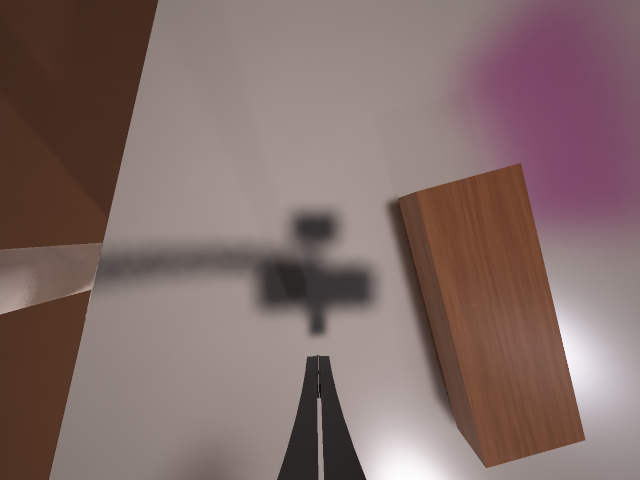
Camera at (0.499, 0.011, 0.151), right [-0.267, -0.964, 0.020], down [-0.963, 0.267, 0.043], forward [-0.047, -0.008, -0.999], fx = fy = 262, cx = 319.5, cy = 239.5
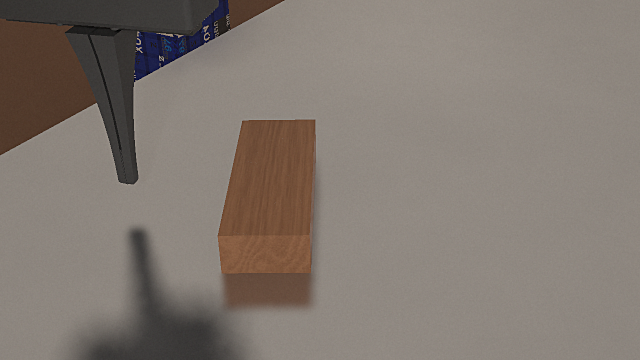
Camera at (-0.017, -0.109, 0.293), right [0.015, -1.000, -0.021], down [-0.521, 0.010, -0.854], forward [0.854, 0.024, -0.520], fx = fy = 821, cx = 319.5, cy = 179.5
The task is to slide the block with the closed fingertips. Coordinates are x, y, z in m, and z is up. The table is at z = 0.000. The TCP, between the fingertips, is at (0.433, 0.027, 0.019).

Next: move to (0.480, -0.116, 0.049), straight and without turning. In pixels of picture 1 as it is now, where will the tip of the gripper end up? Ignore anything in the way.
(636, 188)

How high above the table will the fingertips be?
0.049 m

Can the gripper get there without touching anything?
Yes.

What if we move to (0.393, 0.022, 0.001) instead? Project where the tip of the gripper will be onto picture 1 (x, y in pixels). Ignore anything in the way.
(344, 407)

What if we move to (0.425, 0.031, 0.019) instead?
(314, 376)

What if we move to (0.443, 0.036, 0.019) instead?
(297, 346)

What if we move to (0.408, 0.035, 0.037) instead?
(316, 437)

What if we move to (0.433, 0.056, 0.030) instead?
(260, 388)
